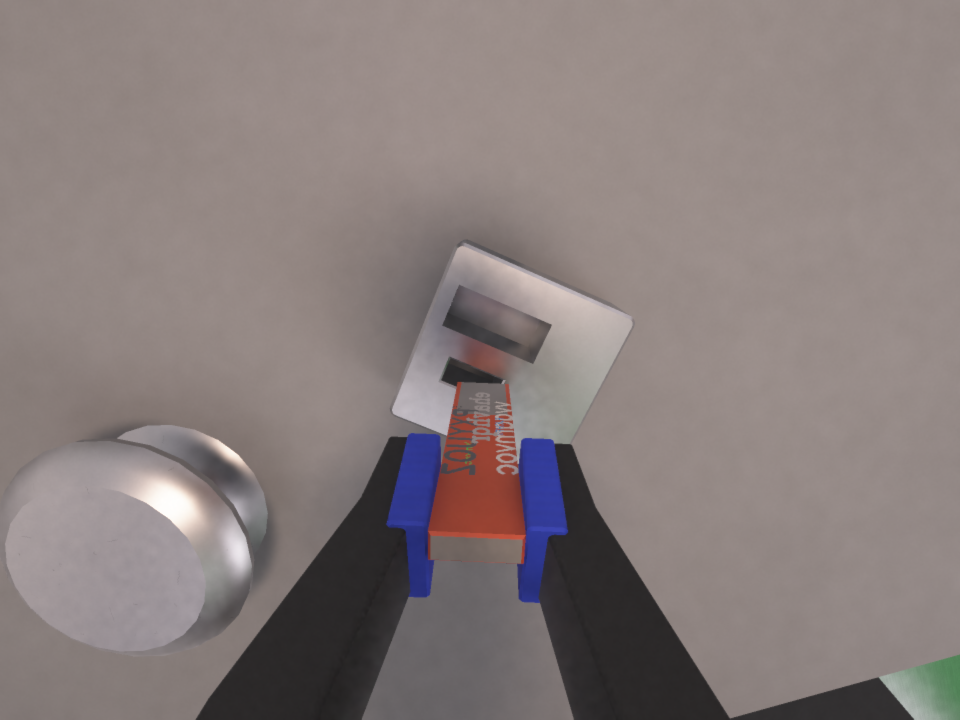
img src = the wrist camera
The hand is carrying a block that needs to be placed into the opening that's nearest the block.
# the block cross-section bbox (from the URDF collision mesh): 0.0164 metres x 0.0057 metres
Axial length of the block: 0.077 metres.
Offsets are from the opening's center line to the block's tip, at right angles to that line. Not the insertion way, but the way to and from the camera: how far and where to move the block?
1.2 mm closer to the camera

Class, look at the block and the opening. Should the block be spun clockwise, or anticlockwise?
clockwise

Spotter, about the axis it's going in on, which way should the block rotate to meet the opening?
Clockwise

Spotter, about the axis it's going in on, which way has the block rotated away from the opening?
Counterclockwise

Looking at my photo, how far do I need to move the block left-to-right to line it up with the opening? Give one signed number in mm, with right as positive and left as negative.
-3.8 mm

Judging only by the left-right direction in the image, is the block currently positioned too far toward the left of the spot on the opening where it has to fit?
No

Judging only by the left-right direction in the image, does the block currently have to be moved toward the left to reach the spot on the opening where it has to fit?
Yes
